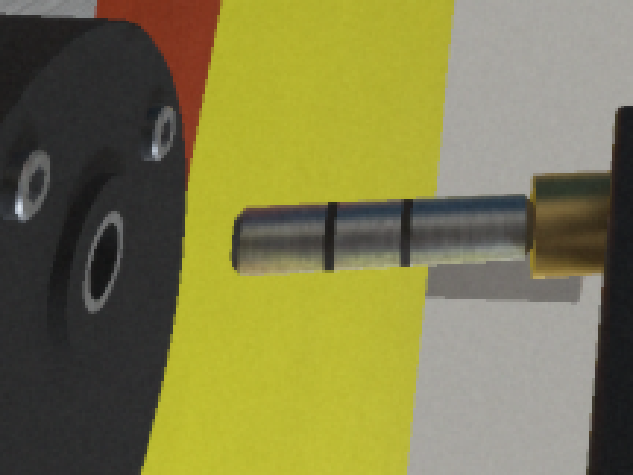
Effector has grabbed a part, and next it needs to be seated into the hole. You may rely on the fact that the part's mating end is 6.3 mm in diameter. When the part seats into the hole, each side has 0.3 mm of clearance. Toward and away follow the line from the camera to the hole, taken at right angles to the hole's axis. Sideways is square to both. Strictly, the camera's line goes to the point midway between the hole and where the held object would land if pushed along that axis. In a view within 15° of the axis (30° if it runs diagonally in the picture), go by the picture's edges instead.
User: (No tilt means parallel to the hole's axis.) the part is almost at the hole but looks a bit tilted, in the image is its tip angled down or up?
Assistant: its tip is angled down.

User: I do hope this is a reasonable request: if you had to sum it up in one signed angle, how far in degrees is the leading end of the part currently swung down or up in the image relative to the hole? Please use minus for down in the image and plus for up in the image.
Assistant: -5°
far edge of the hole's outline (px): x=116, y=261

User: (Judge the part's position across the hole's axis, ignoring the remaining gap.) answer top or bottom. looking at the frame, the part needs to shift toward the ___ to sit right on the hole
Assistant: bottom

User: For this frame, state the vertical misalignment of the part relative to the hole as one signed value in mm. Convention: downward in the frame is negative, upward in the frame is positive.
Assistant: +2.2 mm
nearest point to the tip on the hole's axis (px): x=232, y=265
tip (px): x=234, y=241
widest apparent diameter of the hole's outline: 79 px
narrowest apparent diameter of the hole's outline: 25 px
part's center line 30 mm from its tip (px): x=533, y=225

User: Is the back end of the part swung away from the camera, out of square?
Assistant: Yes
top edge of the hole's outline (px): x=112, y=223
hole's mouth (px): x=103, y=261
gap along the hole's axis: 12.8 mm
